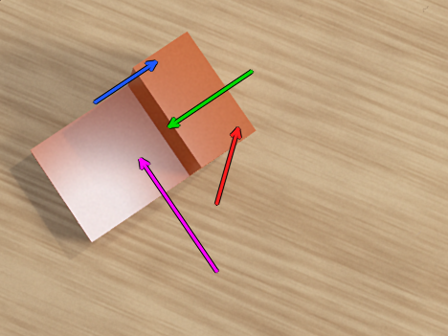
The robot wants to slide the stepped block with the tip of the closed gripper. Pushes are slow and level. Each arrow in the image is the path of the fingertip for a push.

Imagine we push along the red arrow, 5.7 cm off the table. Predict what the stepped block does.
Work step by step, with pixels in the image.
The push goes from (216, 203) to (237, 129).
In the image, it goes mostly up.
The center of mass is at (160, 128). Projected to the push's height, it's at (165, 119).
The push's line passes right of the center of mass.
Pushing up, right of the center of mass, turns it counterclockwise.
Answer: It slides, and turns counterclockwise by about 15° (seen from above).
